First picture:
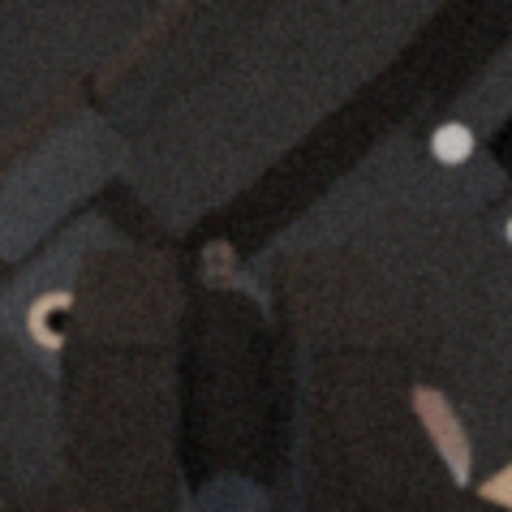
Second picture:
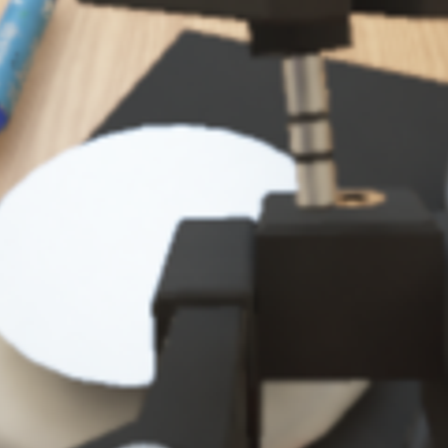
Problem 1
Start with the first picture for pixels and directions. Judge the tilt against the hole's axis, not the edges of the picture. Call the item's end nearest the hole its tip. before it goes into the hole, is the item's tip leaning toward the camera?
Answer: yes

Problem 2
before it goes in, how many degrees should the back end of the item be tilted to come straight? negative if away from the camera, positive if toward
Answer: +7°

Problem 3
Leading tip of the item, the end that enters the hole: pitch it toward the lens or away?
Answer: Away

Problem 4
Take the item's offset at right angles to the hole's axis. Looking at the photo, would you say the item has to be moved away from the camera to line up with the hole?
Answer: Yes

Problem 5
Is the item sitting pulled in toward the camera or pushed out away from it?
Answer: Pulled in toward the camera, 12.1 mm.

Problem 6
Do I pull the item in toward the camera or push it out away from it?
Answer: Push it out away from the camera, 12.1 mm.

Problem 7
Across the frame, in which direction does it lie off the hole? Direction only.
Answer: right

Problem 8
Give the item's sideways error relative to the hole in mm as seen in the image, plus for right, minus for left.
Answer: +18.1 mm
